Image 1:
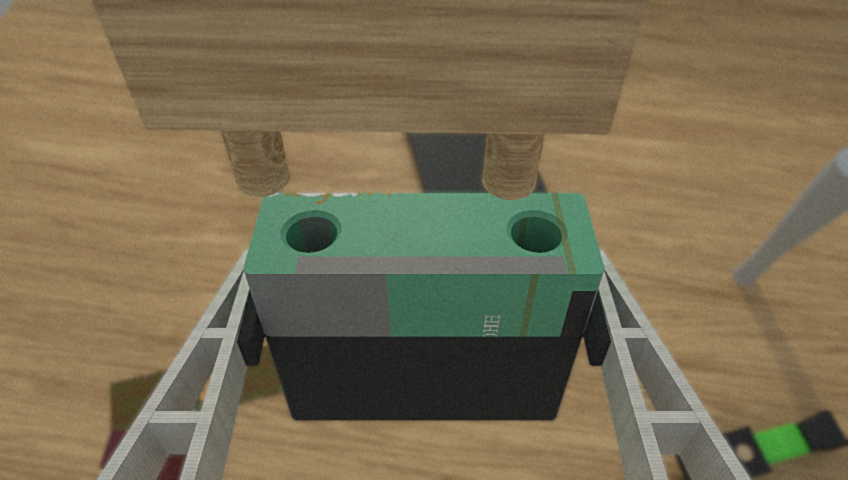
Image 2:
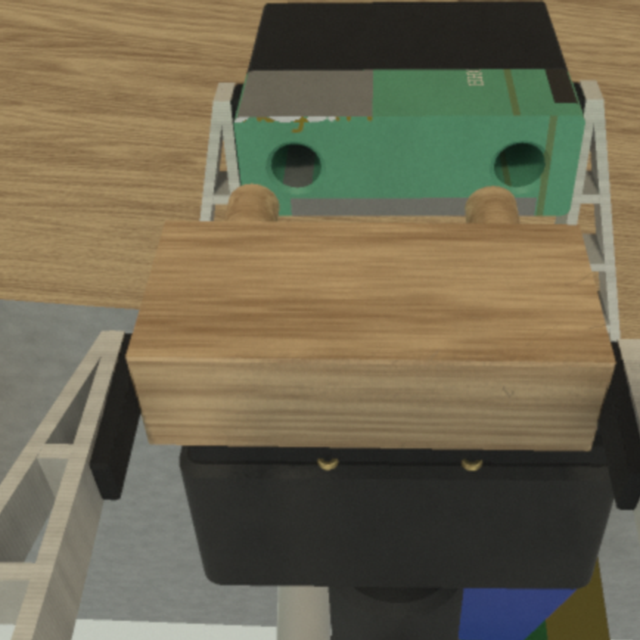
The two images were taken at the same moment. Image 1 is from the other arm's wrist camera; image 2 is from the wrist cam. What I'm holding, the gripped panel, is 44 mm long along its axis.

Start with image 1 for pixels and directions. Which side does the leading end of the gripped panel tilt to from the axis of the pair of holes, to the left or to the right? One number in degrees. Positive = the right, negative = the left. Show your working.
Leading end at [386, 182]
20 mm back along its center line: [379, 69]
If it were straight, that would be at [379, 66]
The difference has a component of 0.1 px to the right
At about 7.59 px/mm, that's 0.1 / 7.59 = 0.0 mm
Its rear end leans asin(0.0 / 20) = 0° that way
Answer: 0
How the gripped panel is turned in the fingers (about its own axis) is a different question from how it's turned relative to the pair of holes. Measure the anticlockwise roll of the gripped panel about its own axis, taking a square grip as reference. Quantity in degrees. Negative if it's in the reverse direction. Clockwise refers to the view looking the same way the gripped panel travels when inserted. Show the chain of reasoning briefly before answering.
Across its leading end, its midline runs from [238, 181] to [534, 184]
Square in the fingers, that would run from [238, 180] to [534, 185]
So it's rolled about 0°
Answer: 0
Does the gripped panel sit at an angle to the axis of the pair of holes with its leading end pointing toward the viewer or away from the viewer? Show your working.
If it were straight, the gripped panel would be seen about 50° from end-on
It's seen about 48° from end-on
Its rear end leans 50 - 48 = 2° toward the viewer, so its leading end points away from the viewer
Answer: away
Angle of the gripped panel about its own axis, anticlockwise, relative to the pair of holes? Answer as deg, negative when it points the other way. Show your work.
Across its leading end, its midline runs from [238, 181] to [534, 184]
Matched to the pair of holes, that would run from [238, 182] to [533, 183]
So it's rolled about 1° clockwise
Answer: -1
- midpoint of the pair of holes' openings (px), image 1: [423, 230]
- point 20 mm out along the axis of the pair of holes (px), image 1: [423, 133]
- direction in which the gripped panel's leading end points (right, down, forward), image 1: [0.00, 0.68, 0.74]
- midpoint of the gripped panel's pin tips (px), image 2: [372, 204]
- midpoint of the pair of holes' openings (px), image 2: [407, 168]
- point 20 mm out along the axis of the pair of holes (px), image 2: [409, 236]
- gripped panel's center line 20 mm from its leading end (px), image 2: [370, 284]
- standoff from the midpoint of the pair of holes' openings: 10.7 mm
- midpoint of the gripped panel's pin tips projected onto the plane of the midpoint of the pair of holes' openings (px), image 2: [372, 169]
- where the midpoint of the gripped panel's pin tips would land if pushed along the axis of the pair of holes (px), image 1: [388, 231]
